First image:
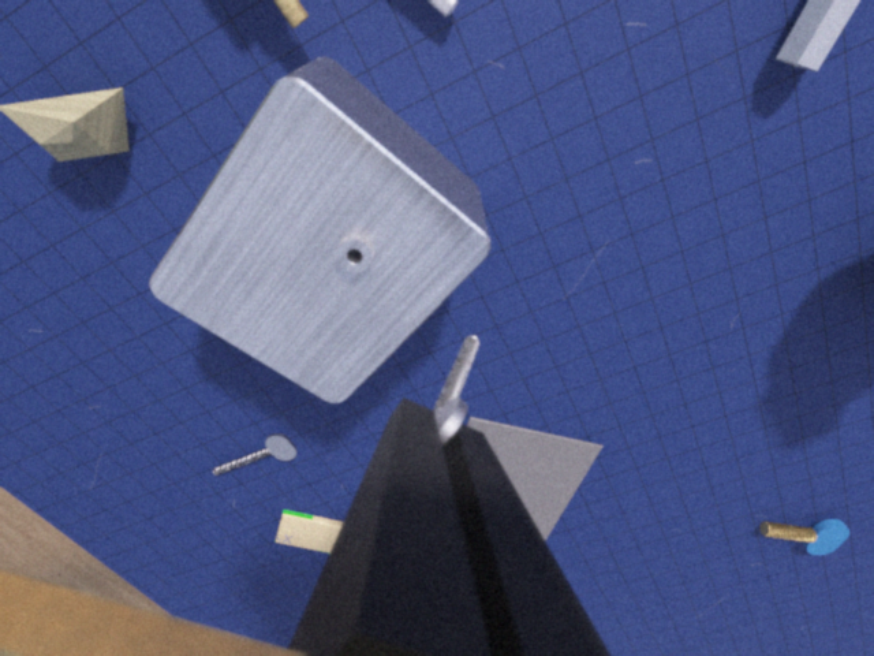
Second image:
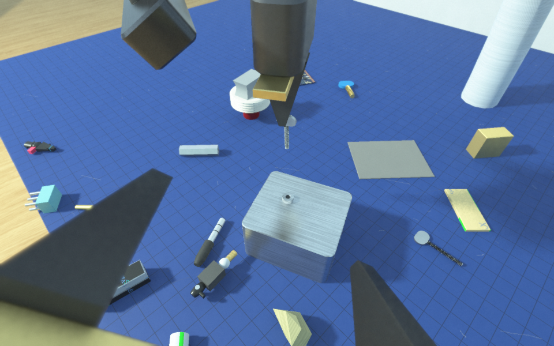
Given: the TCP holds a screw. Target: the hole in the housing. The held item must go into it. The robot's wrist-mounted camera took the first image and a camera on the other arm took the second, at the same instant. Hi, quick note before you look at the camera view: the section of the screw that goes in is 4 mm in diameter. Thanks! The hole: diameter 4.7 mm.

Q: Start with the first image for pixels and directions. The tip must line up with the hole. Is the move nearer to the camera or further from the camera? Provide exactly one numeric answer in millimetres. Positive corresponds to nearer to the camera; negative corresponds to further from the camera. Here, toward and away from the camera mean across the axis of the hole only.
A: 6.4
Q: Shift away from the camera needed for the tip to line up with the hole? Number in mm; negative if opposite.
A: -6.4
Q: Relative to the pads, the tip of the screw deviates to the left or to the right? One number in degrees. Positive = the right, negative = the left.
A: 16
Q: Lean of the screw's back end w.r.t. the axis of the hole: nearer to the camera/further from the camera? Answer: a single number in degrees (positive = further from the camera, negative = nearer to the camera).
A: -6
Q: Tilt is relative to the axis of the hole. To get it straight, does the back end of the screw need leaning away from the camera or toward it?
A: Away from the camera
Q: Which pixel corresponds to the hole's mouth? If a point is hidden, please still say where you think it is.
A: (354, 256)
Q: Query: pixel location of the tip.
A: (472, 342)
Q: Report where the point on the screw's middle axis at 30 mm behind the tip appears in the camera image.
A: (445, 404)
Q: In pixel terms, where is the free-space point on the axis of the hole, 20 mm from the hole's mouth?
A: (344, 288)
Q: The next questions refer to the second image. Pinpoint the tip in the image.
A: (287, 147)
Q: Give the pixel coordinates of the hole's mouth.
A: (288, 196)
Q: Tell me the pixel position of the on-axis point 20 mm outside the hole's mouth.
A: (288, 181)
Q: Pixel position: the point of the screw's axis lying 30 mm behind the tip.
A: (286, 127)
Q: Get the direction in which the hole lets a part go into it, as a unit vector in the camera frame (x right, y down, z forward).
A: [0.01, 0.70, 0.72]
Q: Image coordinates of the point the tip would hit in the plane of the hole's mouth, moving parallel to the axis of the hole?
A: (286, 170)
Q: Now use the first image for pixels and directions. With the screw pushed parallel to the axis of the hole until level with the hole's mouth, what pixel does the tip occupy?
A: (466, 286)
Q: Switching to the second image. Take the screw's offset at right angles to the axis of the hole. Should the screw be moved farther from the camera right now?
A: No
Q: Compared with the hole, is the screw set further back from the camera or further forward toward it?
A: Further back
